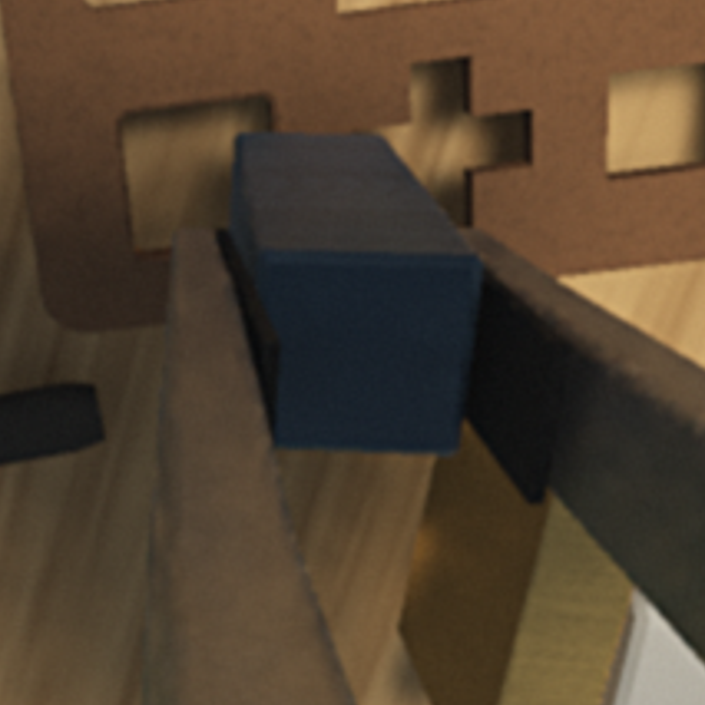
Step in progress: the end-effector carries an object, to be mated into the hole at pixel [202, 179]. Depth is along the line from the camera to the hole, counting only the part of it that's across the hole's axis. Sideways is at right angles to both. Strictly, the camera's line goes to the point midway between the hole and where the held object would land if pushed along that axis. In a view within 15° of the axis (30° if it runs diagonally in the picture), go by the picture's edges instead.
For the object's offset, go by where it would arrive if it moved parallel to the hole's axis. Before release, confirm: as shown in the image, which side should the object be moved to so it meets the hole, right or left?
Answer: Left

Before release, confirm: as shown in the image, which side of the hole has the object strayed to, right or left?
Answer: Right

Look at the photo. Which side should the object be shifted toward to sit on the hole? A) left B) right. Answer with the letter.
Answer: A

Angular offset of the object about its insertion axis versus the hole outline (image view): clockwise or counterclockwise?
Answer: clockwise

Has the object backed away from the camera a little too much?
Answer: Yes

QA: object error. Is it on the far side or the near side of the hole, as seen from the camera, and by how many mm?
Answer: Far side, 10.9 mm

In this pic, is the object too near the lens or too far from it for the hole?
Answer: Too far

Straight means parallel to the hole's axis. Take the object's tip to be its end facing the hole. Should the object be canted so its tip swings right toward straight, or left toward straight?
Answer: Left

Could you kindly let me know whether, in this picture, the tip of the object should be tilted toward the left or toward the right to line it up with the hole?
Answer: The tip should be tilted toward the left.

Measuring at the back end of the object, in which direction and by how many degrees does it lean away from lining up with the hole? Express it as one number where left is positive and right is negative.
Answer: +4.4°
